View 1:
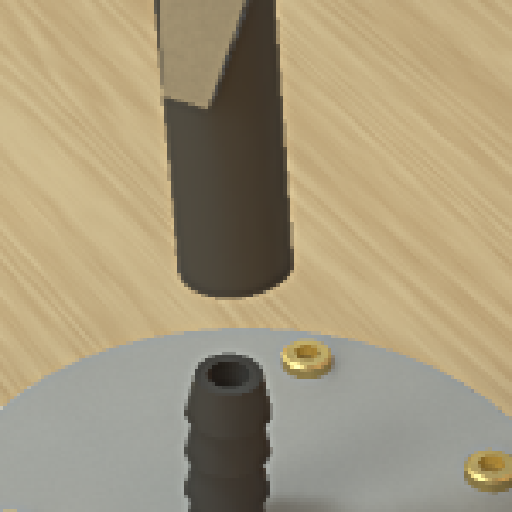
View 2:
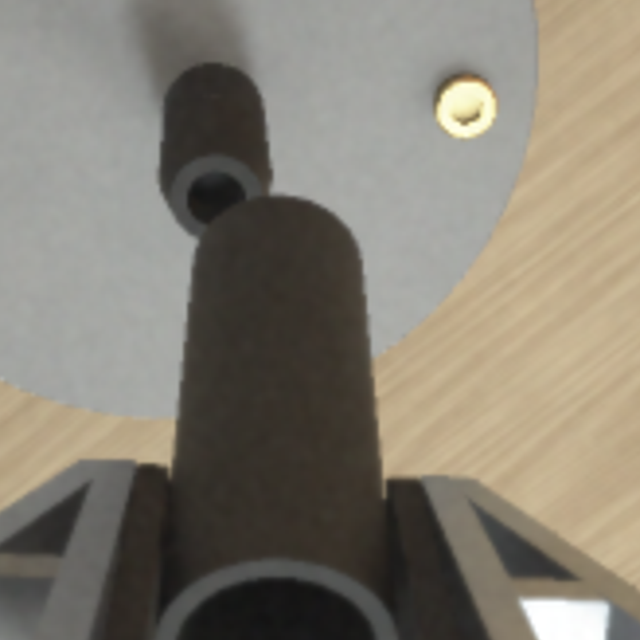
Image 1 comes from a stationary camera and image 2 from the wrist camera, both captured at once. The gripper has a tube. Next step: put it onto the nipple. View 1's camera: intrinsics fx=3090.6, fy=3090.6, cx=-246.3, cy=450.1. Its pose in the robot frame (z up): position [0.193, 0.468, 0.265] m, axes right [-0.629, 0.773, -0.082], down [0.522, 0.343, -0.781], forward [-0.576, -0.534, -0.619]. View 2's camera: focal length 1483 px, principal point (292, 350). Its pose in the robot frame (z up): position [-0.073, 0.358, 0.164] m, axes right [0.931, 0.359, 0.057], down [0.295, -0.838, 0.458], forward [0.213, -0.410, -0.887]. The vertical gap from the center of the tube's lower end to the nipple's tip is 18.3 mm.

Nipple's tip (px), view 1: (228, 374)
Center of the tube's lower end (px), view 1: (235, 269)
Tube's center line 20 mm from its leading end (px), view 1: (223, 113)
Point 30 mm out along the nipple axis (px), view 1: (232, 159)
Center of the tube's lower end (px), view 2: (277, 270)
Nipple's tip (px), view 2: (216, 199)
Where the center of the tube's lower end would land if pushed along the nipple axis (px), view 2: (267, 182)
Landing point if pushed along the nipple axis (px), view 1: (233, 398)
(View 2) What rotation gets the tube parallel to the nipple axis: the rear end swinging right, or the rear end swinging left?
Right
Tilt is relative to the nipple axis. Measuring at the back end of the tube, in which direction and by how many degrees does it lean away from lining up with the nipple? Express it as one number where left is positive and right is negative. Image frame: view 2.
+3°
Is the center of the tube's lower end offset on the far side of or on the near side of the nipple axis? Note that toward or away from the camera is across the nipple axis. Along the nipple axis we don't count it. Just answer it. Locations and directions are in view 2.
Near side
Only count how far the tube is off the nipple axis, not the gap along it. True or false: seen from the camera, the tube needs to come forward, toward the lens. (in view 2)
False
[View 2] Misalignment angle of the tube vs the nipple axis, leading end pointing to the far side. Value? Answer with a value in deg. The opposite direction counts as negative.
-5
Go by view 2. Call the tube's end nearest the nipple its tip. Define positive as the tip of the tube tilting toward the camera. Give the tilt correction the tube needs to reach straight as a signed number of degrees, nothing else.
-5
